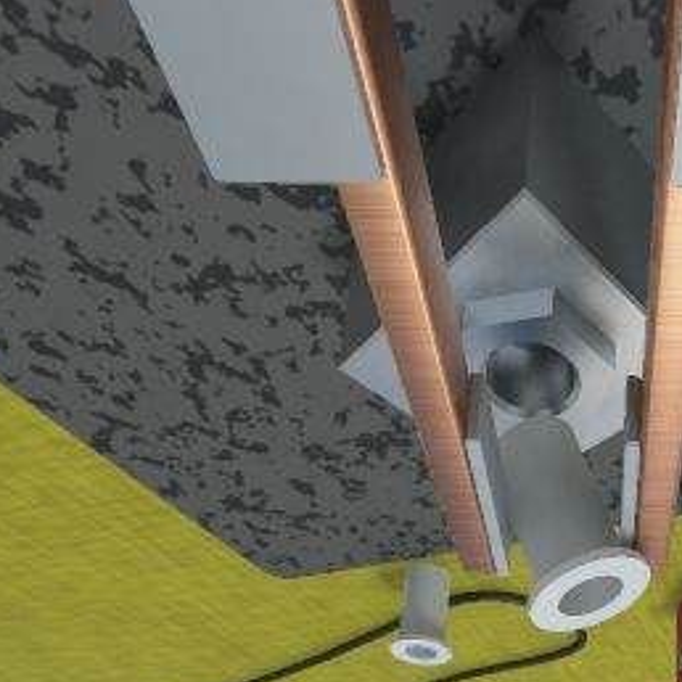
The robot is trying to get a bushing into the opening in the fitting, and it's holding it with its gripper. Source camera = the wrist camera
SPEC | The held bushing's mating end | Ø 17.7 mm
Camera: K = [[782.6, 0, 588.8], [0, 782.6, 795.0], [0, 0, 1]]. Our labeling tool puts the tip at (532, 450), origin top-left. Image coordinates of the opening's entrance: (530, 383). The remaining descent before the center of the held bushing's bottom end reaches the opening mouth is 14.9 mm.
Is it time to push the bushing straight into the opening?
No. Swing the bushing's rear end 21.6° left and 3.0° away from the camera, pivoting on its tip. Shift the bushing 1 mm left and 1 mm towards the camera. Then guide it straight in.
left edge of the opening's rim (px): (485, 378)
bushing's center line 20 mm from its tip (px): (565, 534)
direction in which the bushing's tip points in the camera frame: [-0.34, -0.91, 0.23]
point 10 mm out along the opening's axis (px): (527, 425)
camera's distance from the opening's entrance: 17.8 cm
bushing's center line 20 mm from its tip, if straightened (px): (526, 540)
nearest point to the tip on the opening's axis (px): (526, 446)
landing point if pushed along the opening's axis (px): (535, 386)
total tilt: 21.8°
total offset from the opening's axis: 1 mm
